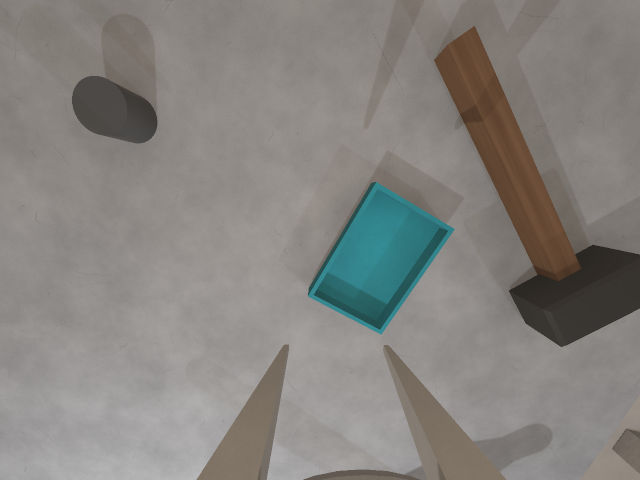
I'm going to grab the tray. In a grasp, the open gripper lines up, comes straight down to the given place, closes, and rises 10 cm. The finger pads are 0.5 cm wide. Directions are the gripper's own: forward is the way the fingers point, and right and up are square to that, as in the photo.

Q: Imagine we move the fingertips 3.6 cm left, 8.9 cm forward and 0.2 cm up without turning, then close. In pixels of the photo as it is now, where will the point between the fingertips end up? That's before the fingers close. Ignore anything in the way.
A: (293, 285)

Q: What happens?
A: It's held firmly, and lifts cleanly.
